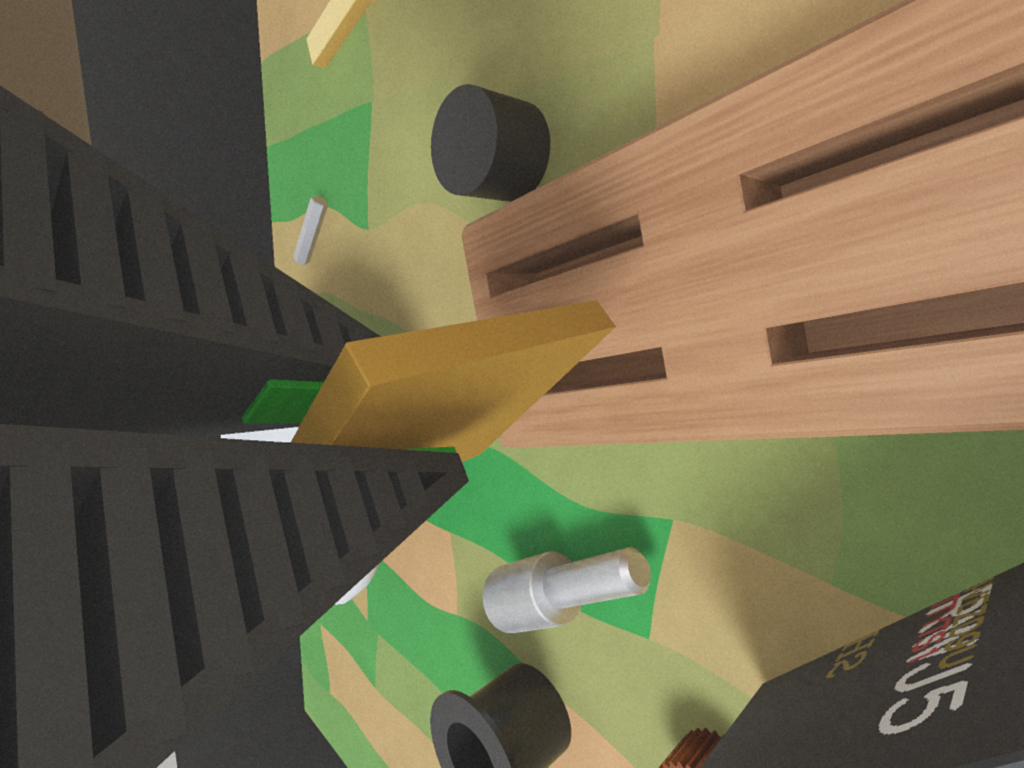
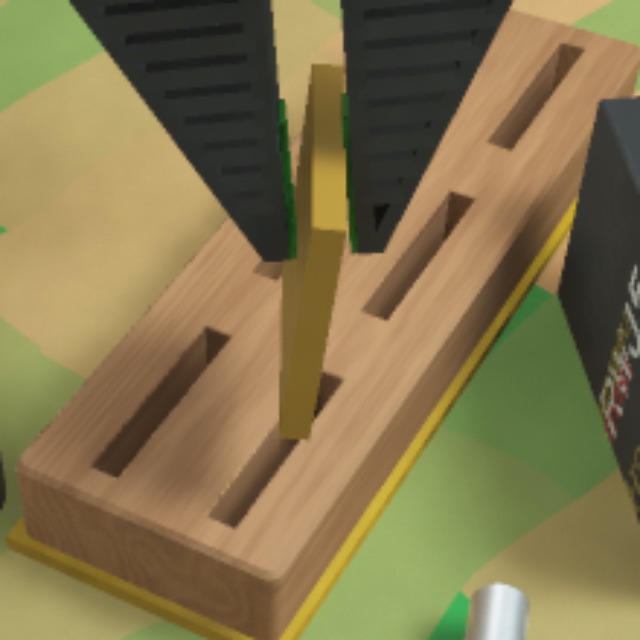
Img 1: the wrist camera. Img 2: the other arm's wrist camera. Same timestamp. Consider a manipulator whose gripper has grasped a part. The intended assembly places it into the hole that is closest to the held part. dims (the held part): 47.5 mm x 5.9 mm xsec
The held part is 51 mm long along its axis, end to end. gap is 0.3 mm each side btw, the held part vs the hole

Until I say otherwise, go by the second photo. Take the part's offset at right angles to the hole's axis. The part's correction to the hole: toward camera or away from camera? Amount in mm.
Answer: Toward camera, 5 mm.
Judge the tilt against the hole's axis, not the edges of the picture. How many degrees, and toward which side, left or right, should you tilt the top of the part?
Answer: 5 degrees, left
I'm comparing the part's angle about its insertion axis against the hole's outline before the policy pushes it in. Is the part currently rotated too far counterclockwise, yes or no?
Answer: Yes.
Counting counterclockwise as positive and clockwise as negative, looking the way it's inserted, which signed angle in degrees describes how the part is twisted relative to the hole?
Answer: 27°
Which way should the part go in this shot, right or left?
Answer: It should go left.
